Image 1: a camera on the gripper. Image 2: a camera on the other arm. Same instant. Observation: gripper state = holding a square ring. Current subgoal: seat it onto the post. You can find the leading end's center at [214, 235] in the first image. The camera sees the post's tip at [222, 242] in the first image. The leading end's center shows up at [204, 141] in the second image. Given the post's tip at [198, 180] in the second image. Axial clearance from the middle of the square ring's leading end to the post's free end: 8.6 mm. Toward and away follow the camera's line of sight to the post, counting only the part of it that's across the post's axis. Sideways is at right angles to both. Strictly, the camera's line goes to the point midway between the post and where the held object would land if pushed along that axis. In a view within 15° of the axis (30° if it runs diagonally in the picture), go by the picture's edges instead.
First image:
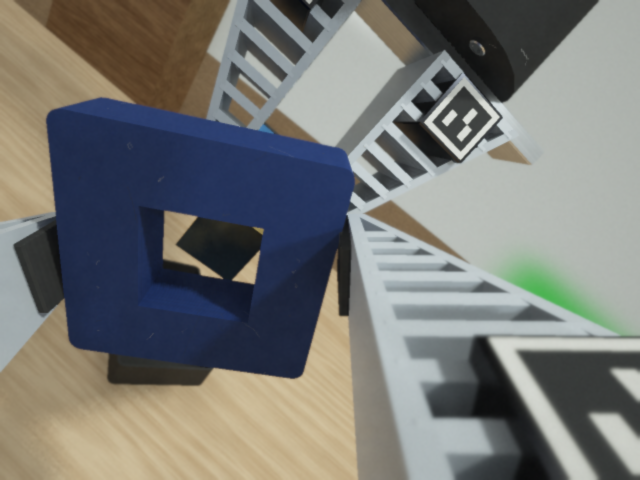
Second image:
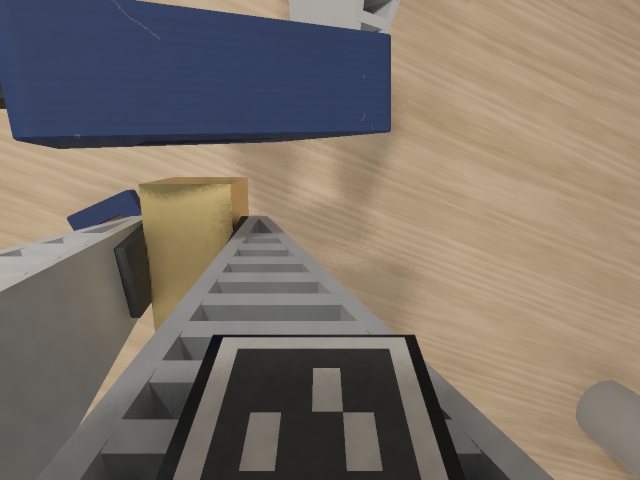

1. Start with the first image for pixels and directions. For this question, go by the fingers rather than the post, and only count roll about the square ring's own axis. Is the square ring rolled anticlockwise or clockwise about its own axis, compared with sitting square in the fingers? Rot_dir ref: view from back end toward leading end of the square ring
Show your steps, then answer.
Across its leading end, its midline runs from [97, 214] to [323, 255]
Square in the fingers, that would run from [101, 236] to [326, 234]
So it's rolled about 12° clockwise
Final answer: Clockwise
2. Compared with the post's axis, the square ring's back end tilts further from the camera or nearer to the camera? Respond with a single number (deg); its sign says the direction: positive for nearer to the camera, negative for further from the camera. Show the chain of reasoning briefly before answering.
If it were straight, the square ring would be seen about 29° from end-on
It's seen about 30° from end-on
Its back end leans 30 - 29 = 1° further from the camera, so its leading end points nearer to the camera
Final answer: -1
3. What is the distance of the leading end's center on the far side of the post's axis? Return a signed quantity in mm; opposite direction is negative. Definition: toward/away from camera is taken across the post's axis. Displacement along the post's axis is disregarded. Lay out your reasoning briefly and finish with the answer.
The first image: leading end at [214, 235], post at [222, 242]
The second image: leading end at [204, 141], post at [198, 180]
Let g be the gap along the axis, d the offset away from the first image's camera, and s the offset to the right in the first image
s ≈ -2.6 mm
In the first image it looks -0.6 mm out along the axis: 0.49 g + 0.87 d + 0.02 s = -0.6
In the second image it looks 8.1 mm out along the axis: 1.0 g + 0.08 d + 0.01 s = 8.1
Solving: g = 8.6 mm, d = -5.5 mm
Final answer: -5.5
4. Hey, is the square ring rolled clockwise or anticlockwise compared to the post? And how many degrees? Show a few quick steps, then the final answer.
Across its leading end, its midline runs from [97, 214] to [323, 255]
Matched to the post, that would run from [111, 163] to [299, 295]
So it's rolled about 29° anticlockwise
Final answer: Anticlockwise, 29°
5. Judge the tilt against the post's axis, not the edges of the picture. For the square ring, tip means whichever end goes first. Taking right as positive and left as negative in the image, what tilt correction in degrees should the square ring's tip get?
2°
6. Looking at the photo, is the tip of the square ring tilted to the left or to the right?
To the left.
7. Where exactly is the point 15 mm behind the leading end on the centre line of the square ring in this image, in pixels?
[199, 266]
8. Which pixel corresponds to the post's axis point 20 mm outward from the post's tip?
[201, 279]
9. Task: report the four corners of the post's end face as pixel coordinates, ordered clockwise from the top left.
[213, 197], [269, 240], [229, 282], [175, 244]
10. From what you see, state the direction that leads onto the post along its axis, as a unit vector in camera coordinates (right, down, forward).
[0.01, -0.43, 0.90]
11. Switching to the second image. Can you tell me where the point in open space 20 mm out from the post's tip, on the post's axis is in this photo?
[191, 88]
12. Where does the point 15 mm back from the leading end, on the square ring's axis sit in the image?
[196, 66]
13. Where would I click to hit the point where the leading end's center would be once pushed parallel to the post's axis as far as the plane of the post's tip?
[207, 182]
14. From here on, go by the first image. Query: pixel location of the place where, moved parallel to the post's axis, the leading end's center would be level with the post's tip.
[222, 222]
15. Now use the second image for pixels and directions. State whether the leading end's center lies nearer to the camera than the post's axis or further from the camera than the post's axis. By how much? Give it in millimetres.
Nearer, 5.9 mm
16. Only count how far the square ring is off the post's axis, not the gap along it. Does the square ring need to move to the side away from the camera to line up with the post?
Yes
